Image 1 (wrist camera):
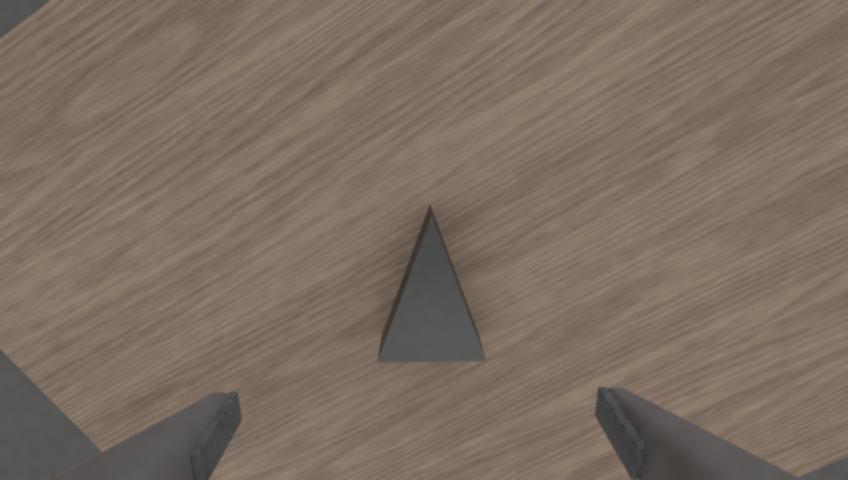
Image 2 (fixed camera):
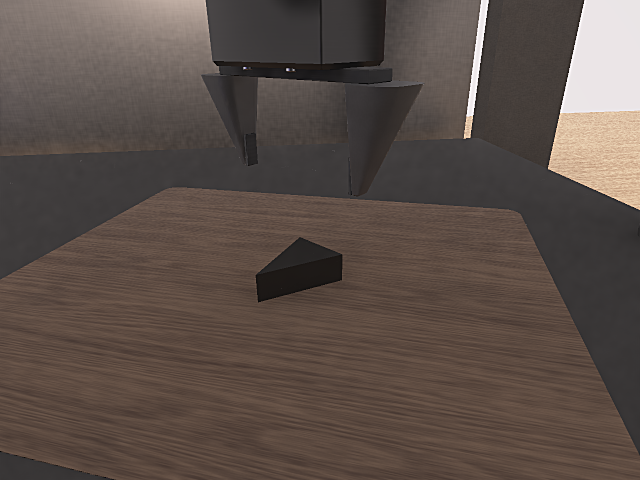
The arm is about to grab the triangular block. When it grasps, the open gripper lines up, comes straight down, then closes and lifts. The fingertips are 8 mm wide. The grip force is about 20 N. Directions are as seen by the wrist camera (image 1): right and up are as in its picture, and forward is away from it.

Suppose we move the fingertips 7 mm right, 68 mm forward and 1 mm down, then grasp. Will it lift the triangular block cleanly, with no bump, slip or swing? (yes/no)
yes

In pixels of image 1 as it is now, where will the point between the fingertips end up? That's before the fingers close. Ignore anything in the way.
(439, 341)

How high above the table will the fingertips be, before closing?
9 mm

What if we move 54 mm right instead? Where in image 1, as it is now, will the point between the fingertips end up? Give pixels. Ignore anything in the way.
(646, 403)
